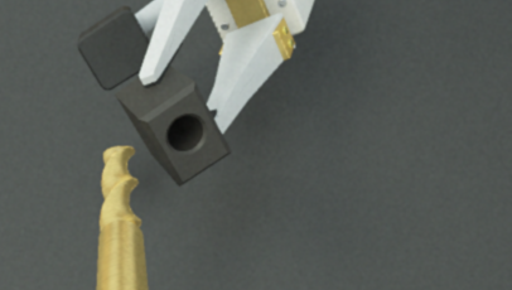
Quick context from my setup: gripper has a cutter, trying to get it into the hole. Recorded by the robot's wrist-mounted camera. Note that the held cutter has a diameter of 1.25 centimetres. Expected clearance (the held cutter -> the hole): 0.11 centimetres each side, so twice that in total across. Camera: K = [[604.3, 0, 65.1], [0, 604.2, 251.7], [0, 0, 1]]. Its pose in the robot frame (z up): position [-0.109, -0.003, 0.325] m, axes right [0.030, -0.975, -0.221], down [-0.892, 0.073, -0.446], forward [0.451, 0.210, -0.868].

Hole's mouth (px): [186, 134]
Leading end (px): [119, 153]
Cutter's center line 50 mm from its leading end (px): [120, 207]
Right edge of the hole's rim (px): [204, 133]
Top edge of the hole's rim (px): [188, 116]
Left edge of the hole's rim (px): [168, 135]
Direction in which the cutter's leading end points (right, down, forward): [0.07, -0.48, 0.87]
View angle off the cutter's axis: 19 degrees
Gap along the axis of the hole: 3.9 mm
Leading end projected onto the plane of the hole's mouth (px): [116, 150]
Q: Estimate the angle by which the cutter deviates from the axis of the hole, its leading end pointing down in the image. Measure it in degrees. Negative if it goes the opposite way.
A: -1
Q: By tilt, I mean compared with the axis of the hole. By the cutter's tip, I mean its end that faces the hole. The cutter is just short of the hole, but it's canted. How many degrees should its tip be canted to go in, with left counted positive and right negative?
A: +13°
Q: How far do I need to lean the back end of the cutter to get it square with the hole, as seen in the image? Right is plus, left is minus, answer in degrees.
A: 13°
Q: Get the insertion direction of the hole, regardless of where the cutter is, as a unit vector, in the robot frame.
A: [0.80, 0.31, -0.51]
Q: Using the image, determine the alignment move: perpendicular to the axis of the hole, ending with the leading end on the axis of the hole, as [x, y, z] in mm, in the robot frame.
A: [7.3, -27.0, -4.8]
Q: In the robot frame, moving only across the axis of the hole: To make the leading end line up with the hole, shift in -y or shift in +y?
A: -y
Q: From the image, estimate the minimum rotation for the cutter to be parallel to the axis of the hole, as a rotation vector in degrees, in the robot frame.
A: [8, -2, 11]
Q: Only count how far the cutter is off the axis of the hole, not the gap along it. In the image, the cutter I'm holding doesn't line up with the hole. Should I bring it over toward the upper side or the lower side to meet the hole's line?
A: upper
